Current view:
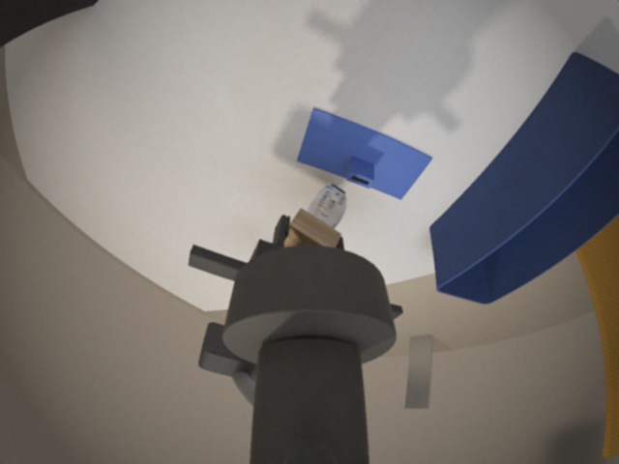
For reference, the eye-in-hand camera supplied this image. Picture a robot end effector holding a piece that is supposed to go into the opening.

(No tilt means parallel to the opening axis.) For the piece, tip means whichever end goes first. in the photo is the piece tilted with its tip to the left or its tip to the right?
right
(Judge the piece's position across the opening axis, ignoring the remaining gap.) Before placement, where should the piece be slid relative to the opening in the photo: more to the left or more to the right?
It should be slid more to the right.
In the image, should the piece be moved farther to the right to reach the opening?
Yes
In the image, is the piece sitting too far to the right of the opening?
No
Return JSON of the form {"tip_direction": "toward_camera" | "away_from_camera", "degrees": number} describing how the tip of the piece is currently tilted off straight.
{"tip_direction": "away_from_camera", "degrees": 4}
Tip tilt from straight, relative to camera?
4° away from the camera.
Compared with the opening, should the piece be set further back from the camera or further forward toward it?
Further forward
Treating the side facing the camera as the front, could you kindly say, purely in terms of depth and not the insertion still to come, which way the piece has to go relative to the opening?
Toward the front
